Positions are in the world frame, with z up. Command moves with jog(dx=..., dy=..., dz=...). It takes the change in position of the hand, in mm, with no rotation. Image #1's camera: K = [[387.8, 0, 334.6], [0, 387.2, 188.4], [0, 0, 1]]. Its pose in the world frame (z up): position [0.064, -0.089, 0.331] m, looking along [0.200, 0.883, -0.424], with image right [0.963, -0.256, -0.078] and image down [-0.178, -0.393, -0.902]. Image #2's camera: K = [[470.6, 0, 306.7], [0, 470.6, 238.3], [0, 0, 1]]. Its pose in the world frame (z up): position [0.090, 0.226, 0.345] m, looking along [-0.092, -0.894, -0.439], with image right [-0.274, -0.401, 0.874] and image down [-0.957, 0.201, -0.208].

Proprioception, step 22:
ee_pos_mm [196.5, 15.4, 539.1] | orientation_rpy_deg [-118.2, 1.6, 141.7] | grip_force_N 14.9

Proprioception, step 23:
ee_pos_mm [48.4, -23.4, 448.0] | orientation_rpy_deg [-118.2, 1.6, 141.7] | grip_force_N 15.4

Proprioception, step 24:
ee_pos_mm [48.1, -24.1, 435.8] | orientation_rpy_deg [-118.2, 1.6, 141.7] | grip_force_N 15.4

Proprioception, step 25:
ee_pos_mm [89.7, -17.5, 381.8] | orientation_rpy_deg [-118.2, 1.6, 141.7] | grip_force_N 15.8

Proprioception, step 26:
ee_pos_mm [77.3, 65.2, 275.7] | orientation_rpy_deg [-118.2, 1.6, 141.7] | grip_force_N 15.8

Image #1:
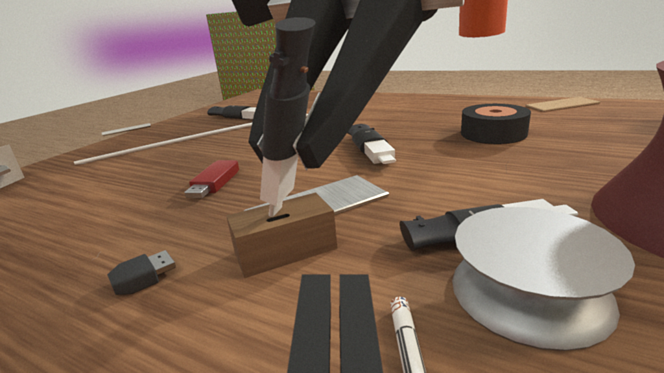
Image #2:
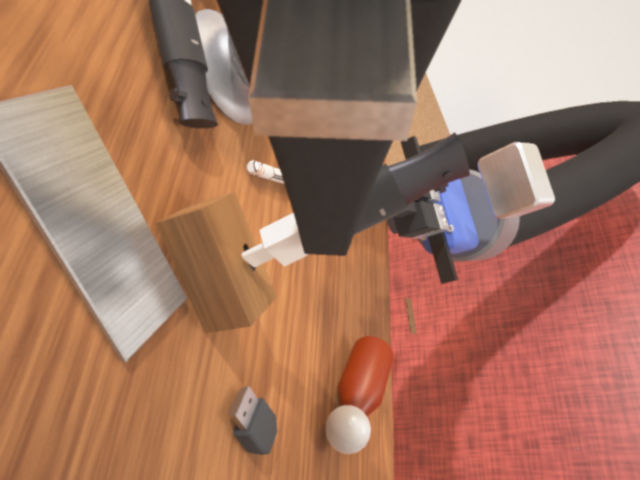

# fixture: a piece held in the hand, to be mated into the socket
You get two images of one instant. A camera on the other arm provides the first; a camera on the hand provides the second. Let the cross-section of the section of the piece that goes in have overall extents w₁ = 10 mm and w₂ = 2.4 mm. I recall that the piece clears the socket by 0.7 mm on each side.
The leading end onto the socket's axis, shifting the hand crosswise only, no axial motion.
jog(dx=0.6, dy=-4.0, dz=0.0)
